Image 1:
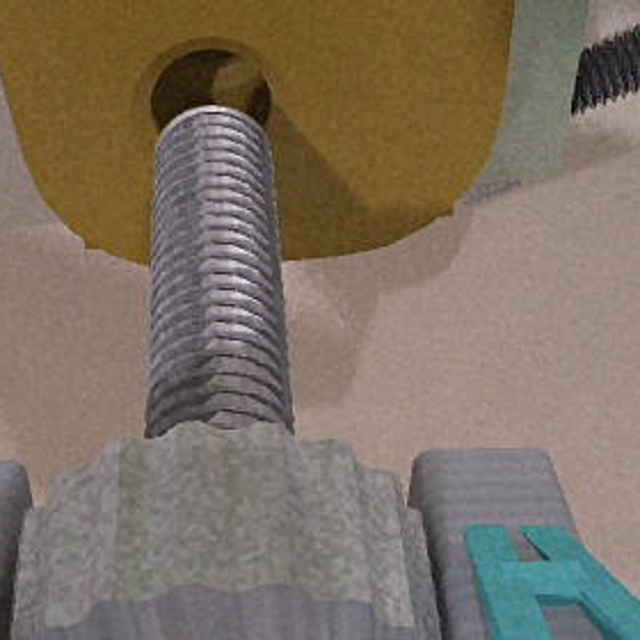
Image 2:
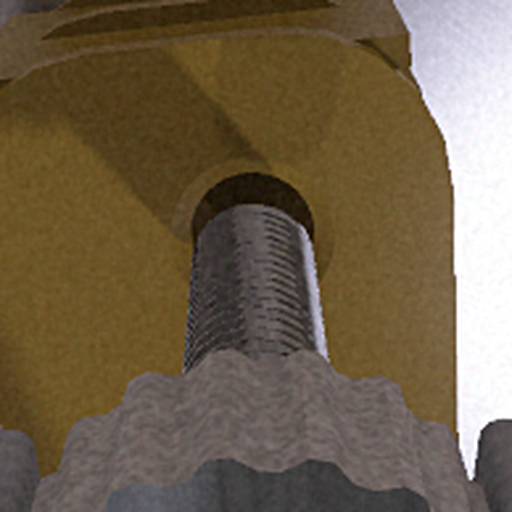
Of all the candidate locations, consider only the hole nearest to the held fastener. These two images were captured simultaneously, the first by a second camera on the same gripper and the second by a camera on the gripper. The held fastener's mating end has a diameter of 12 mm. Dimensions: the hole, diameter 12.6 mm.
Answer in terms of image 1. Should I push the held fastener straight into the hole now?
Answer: Yes. It's lined up and straight, so slide it straight in.
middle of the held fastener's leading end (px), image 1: (213, 156)
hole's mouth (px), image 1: (211, 116)
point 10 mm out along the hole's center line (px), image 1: (212, 174)
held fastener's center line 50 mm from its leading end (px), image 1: (222, 567)
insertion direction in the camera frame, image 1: [-0.02, -0.81, 0.59]
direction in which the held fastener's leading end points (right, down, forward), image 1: [-0.02, -0.81, 0.59]
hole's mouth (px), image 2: (252, 239)
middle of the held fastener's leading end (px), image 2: (252, 261)
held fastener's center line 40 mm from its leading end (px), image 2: (257, 480)
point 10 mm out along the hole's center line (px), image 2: (253, 278)
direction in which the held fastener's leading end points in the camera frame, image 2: [-0.02, -0.56, 0.83]
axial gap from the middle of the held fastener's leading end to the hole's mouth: 6.7 mm
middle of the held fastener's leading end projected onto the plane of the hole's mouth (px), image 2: (252, 236)
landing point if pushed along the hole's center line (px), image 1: (212, 118)
